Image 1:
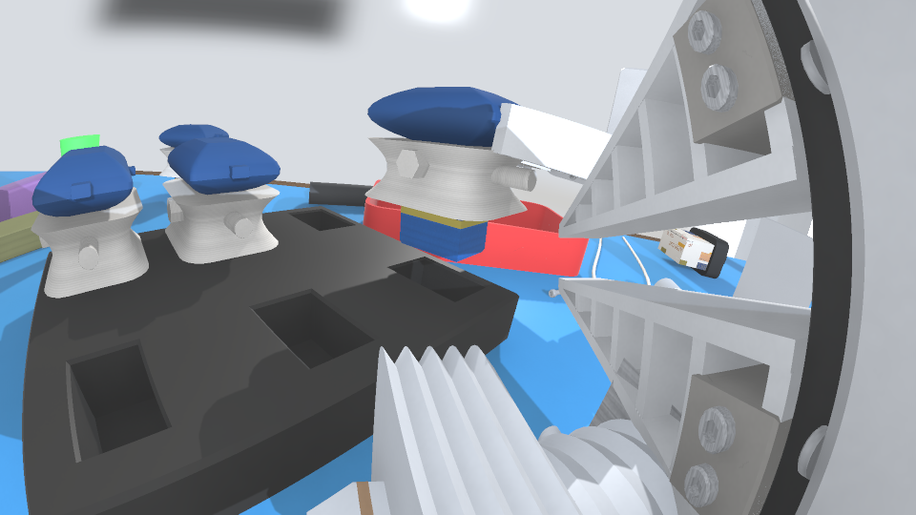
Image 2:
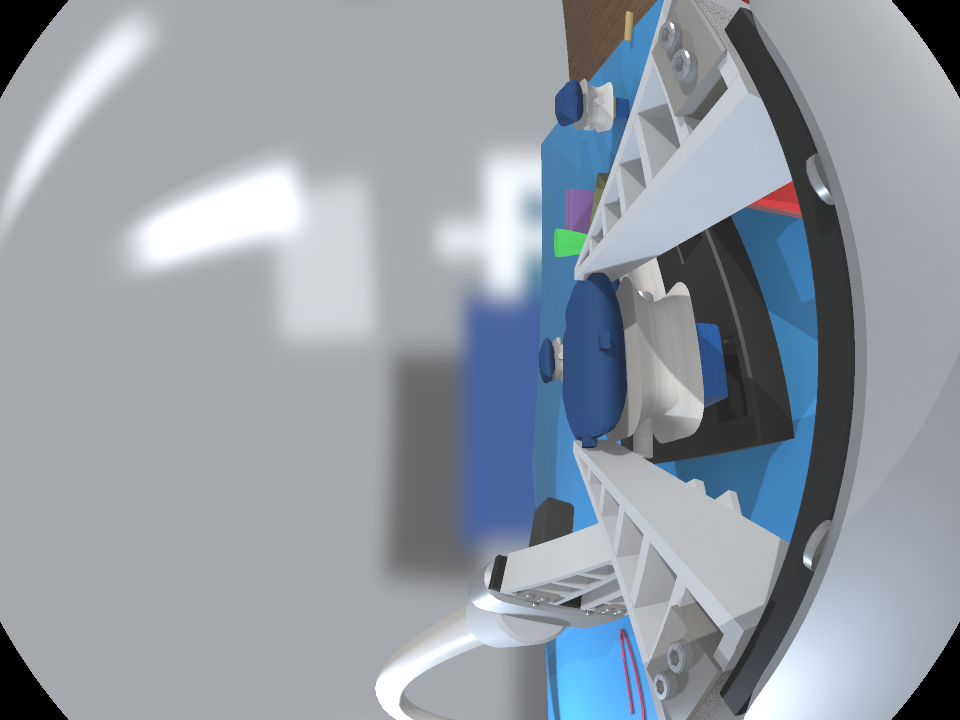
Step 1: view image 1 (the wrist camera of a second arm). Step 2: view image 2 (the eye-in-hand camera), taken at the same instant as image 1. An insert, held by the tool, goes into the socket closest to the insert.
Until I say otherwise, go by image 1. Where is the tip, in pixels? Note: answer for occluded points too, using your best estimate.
[441, 247]
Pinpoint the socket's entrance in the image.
[438, 276]
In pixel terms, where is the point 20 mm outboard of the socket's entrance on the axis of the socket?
[446, 229]
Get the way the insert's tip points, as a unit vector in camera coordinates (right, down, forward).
[-0.09, 0.94, 0.34]
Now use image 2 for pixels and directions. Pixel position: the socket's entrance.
[725, 382]
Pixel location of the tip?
[713, 367]
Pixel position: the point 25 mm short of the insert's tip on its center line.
[660, 365]
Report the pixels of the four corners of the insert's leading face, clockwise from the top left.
[699, 343], [718, 326], [728, 396], [705, 406]
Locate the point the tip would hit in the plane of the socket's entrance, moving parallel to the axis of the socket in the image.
[730, 367]
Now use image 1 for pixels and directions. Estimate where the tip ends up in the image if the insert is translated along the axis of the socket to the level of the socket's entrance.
[437, 269]
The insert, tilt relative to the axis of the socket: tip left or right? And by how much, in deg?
5° right
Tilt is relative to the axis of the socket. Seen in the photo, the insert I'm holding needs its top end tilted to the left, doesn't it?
No
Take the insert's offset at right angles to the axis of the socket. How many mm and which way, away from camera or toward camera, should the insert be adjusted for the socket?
7.3 mm toward the camera.
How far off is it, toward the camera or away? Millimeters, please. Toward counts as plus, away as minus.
-7.3 mm
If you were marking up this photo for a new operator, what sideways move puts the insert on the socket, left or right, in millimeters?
Right, 0.7 mm
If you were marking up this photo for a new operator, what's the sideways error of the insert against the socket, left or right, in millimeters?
Left, 0.7 mm
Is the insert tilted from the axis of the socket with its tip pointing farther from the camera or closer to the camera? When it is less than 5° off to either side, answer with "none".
none
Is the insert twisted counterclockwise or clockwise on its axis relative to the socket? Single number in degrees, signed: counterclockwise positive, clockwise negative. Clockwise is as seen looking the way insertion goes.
0
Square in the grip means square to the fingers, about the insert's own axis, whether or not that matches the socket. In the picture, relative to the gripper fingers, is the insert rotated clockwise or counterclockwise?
It's rotated counterclockwise.
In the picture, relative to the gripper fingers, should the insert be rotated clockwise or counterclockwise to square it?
It should be rotated clockwise.
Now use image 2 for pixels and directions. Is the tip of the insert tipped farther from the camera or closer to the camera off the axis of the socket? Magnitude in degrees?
4° closer
